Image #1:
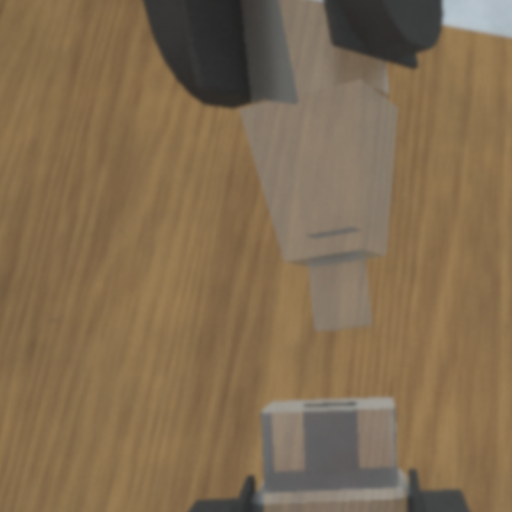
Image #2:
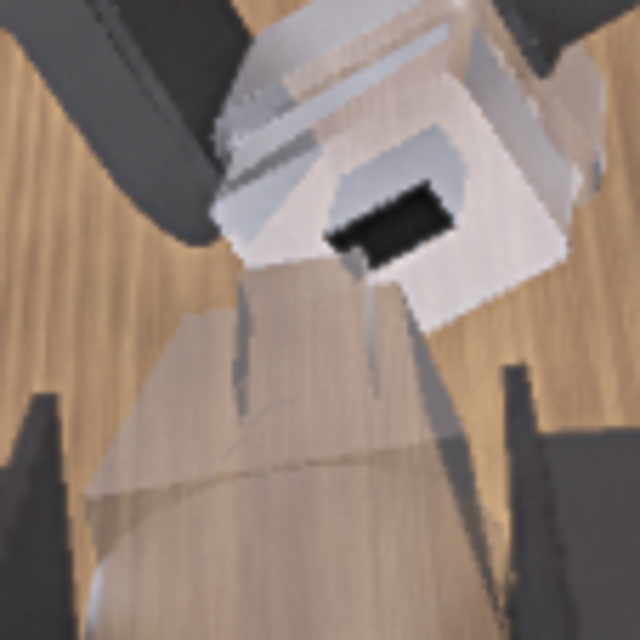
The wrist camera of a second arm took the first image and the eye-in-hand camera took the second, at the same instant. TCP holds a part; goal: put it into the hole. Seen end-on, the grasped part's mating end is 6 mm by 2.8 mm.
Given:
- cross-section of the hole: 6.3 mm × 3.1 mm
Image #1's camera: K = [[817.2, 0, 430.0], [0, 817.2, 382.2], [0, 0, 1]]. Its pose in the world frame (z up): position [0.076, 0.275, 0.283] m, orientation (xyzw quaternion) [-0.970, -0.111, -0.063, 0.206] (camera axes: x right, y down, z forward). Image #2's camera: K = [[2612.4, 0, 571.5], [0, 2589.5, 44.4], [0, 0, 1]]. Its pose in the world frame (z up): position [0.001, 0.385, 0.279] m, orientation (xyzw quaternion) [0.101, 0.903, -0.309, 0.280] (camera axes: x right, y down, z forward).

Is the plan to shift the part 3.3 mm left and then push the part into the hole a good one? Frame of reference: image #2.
No. That move goes the wrong way. Tilt the part's rear end 7 degrees left, pivoting on its leading end. Roll it 23 degrees counterclockwise, as seen from its rear end. Move the part 3.3 mm right. Then push it straight in.
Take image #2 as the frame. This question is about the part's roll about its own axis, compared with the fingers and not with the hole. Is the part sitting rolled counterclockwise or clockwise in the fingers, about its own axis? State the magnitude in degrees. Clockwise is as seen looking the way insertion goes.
7 degrees counterclockwise
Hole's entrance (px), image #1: x=330, y=404
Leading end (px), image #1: x=343, y=328
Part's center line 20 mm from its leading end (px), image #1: x=325, y=154
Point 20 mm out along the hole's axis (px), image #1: x=324, y=234
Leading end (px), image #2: x=308, y=283
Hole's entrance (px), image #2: x=390, y=231
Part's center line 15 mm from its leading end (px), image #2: x=303, y=443
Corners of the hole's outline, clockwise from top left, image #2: x=322, y=236, x=426, y=179, x=458, y=226, x=355, y=282
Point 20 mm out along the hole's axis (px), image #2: x=347, y=414
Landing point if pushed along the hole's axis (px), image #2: x=330, y=208
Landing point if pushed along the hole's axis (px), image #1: x=346, y=406
